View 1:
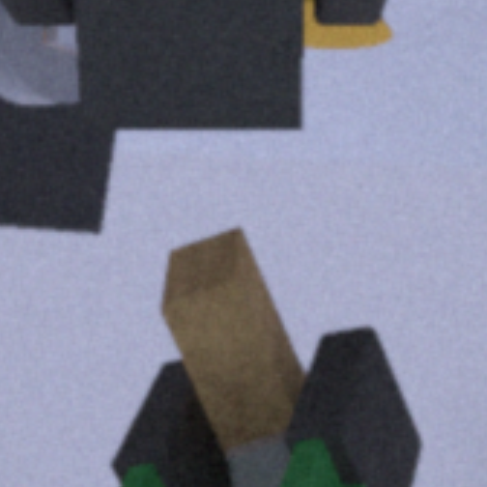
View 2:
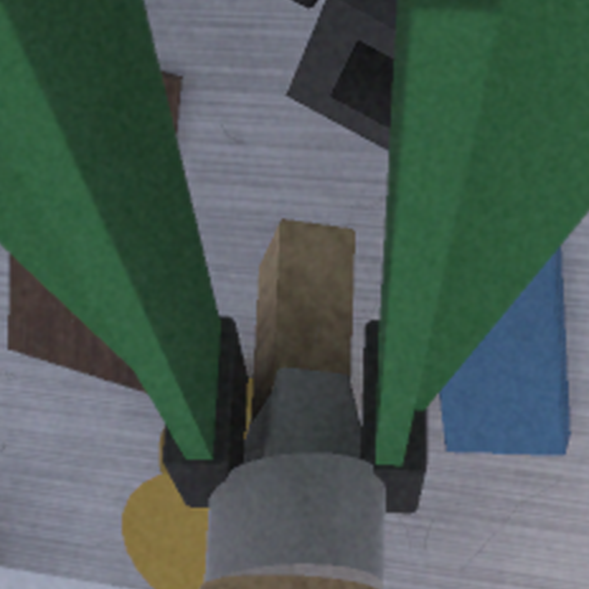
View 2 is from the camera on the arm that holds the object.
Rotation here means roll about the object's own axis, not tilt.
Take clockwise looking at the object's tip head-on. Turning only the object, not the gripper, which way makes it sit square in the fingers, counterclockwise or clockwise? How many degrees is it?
15° clockwise

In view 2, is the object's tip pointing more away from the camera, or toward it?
away
